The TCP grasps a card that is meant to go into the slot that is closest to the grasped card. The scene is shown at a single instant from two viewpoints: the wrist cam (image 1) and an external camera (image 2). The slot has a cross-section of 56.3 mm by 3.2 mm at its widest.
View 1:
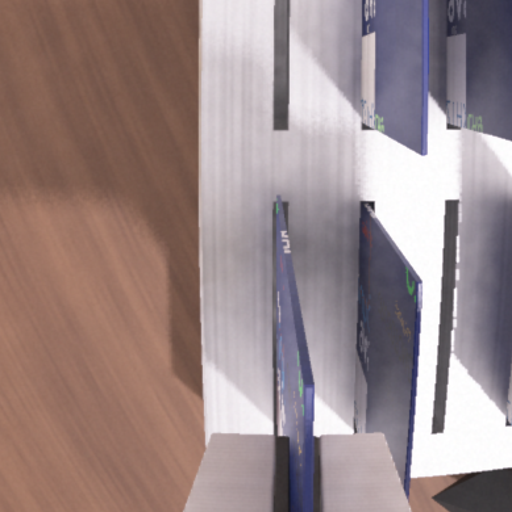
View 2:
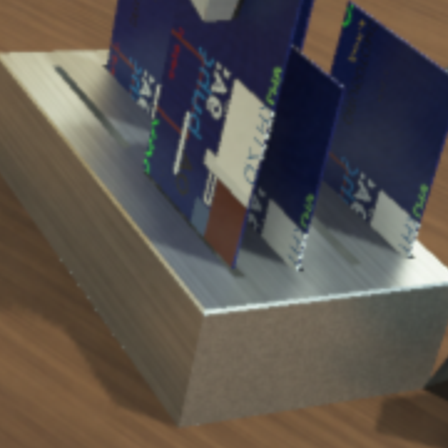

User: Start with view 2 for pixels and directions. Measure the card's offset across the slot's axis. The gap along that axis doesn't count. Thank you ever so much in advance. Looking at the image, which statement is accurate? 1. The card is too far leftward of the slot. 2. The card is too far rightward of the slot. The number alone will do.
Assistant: 1
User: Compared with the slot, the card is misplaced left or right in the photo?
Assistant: Left
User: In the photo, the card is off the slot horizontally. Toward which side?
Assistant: The left side
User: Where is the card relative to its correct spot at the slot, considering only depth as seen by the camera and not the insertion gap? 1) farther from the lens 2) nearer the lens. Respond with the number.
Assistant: 1
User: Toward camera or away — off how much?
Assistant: 2.0 mm away from the camera.
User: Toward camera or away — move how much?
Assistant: 2.0 mm toward the camera.
